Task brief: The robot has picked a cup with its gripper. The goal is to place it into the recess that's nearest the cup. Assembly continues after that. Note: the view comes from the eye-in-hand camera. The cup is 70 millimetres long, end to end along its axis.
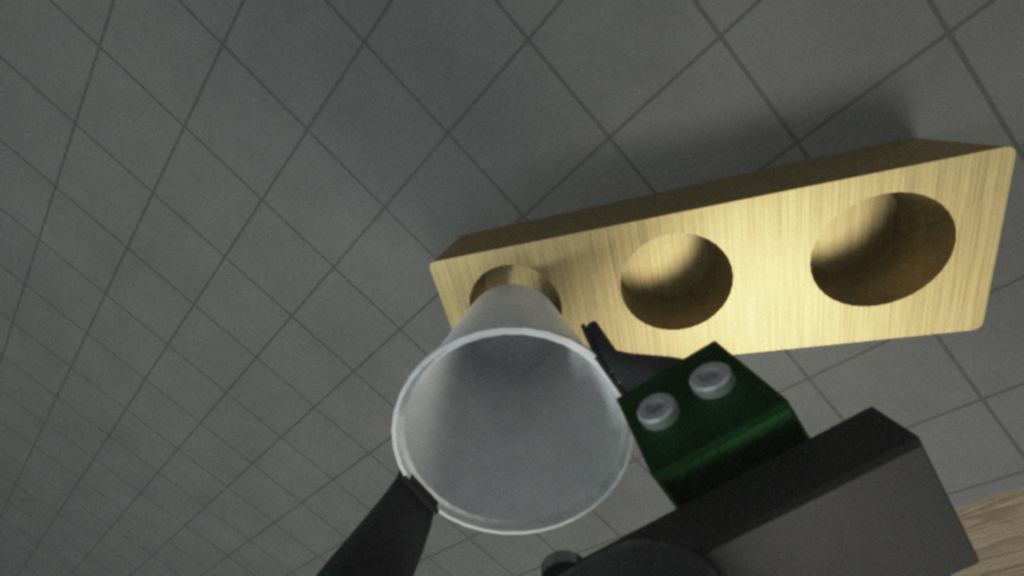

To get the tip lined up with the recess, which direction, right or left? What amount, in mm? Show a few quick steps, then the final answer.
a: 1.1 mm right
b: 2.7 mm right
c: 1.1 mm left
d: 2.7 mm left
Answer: Tip at [512, 330], recess at [514, 308]
Gap along the axis ≈ 16.8 mm
Pushed straight in, it lands at [519, 311]
Its miss has a component of 5.9 px right
Scale that way ≈ 2.21 px/mm
Offset = 5.9 / 2.21 = 2.7 mm
Final answer: d

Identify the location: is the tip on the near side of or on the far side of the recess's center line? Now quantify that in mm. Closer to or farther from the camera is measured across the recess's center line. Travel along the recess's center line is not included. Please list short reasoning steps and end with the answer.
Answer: Tip at [512, 330], recess at [514, 308]
Gap along the axis ≈ 16.8 mm
Pushed straight in, it lands at [519, 311]
Its miss has a component of 0.9 px to the far side
Scale that way ≈ 1.92 px/mm
Offset = 0.9 / 1.92 = 0.5 mm
Final answer: Far side, 0.5 mm

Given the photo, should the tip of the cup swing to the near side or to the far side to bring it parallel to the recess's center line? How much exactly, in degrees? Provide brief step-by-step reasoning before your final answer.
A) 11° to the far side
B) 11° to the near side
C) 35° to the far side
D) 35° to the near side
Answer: Tip at [512, 330]
50 mm back along its center line: [512, 396]
If it were straight, that would be at [480, 414]
The difference has a component of 25.4 px to the near side
At about 2.56 px/mm, that's 25.4 / 2.56 = 9.9 mm
Its back end leans asin(9.9 / 50) = 11° that way, so its tip points to the far side
Final answer: B

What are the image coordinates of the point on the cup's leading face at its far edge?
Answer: [497, 371]

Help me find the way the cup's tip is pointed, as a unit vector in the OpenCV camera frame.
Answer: [0.00, -0.28, 0.96]

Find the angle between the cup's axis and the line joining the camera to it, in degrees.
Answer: 23°

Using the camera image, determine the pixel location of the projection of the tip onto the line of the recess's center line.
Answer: [506, 327]
